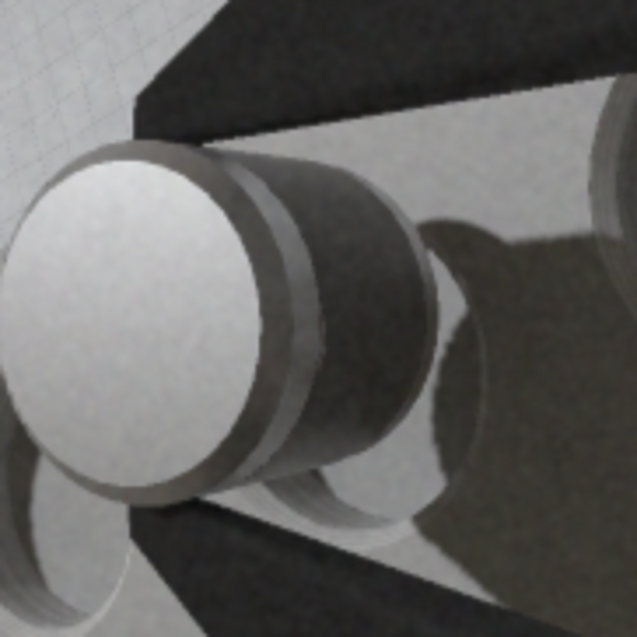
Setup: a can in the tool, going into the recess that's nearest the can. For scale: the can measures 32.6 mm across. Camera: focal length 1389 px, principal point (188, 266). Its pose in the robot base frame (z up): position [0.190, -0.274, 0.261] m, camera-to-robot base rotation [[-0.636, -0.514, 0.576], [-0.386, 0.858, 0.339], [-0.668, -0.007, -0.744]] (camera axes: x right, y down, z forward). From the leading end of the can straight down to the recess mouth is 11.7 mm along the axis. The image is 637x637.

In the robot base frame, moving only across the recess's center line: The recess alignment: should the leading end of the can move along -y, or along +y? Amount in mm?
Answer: +y, 9 mm
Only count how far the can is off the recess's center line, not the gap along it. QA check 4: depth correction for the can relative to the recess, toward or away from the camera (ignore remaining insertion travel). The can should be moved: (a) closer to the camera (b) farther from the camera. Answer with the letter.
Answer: b
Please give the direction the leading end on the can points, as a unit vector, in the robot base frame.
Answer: [0.13, 0.07, -0.99]
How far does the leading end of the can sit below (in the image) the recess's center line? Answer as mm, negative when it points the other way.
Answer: -7
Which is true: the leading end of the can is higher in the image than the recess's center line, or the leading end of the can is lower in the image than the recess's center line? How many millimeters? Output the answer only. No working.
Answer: Higher, 7 mm
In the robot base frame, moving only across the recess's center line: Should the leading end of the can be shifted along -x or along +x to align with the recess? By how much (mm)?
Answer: +x, 1 mm
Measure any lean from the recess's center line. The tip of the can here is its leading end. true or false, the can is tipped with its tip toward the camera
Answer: false
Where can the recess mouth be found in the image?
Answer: (331, 371)
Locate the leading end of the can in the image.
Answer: (306, 312)
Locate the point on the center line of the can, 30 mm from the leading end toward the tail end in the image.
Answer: (145, 321)
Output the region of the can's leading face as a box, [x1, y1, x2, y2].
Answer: [196, 180, 428, 444]
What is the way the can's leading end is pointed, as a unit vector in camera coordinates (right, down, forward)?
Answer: [0.55, 0.00, 0.83]
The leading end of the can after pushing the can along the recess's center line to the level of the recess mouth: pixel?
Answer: (368, 310)
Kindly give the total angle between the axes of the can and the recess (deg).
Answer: 8°
